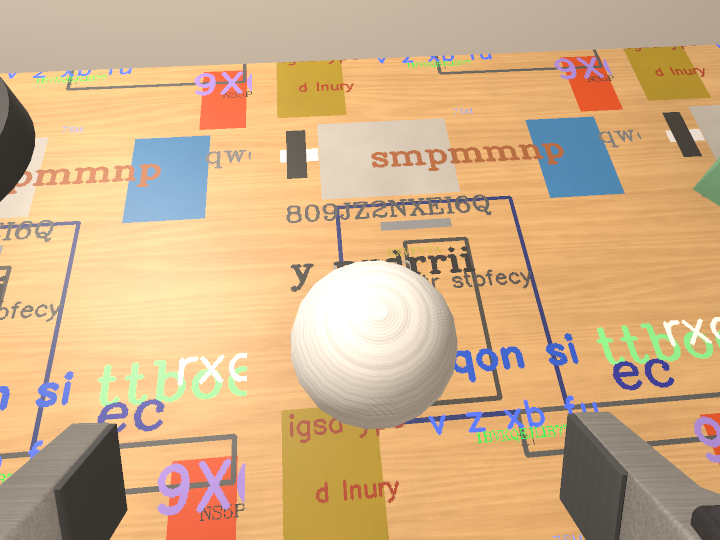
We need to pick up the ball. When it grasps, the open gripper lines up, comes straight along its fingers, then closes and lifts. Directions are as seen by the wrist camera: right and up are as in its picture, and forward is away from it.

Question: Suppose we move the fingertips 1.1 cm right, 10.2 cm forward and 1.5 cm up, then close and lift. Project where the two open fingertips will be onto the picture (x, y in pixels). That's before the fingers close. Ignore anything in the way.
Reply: (269, 330) and (487, 326)

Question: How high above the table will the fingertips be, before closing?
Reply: 2.2 cm

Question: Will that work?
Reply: Yes.

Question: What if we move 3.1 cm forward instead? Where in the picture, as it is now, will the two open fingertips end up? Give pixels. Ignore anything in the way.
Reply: (179, 420) and (515, 413)

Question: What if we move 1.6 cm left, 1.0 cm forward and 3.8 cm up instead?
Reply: (69, 279) and (472, 274)

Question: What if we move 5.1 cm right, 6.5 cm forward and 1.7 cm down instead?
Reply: (370, 440) and (634, 434)

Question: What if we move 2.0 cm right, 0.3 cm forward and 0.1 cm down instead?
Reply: (225, 465) and (648, 455)

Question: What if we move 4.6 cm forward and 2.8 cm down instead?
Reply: (197, 498) and (499, 490)

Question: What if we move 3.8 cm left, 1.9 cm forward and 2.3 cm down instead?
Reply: (2, 531) and (374, 520)
